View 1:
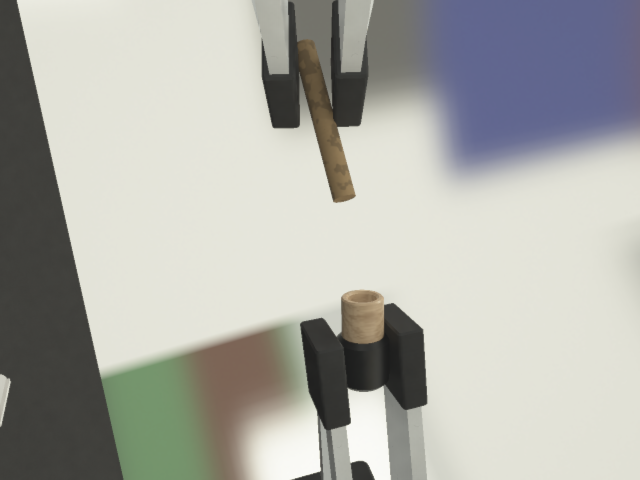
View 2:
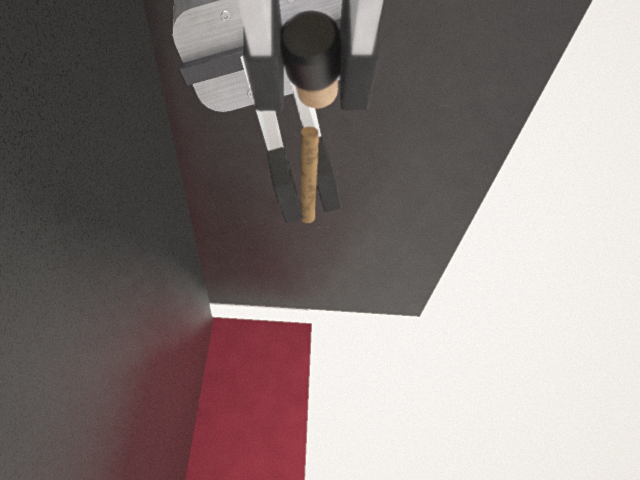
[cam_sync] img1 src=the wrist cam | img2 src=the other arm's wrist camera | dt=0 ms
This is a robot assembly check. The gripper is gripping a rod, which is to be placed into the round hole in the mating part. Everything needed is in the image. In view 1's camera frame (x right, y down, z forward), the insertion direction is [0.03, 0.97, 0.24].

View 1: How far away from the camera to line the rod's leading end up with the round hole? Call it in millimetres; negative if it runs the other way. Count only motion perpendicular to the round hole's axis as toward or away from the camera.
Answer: 1.6
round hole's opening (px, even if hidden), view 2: [317, 90]
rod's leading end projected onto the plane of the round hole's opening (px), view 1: [345, 298]
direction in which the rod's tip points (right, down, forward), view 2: [0.04, -0.63, -0.78]
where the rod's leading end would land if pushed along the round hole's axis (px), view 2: [300, 90]
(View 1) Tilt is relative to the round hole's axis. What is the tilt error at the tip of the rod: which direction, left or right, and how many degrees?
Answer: Right, 14°
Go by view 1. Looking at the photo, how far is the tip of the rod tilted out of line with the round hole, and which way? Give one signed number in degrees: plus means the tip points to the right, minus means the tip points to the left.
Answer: 14°
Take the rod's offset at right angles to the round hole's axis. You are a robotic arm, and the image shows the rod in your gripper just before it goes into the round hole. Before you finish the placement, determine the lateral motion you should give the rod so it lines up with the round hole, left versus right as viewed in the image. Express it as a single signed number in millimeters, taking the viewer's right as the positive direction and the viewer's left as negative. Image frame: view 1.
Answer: +4.2 mm
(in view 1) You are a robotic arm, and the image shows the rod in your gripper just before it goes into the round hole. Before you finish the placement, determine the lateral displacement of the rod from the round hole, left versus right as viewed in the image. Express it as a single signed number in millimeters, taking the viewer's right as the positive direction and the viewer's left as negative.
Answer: -4.2 mm
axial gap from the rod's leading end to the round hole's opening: 25.7 mm
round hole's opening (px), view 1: [362, 296]
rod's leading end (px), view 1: [344, 198]
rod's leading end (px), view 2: [309, 131]
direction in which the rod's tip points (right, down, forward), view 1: [0.24, 0.96, -0.17]
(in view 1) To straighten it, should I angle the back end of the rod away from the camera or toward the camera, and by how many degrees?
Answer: Toward the camera, 23 degrees
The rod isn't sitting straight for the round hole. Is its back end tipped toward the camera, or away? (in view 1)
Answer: Away
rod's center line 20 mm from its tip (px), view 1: [324, 123]
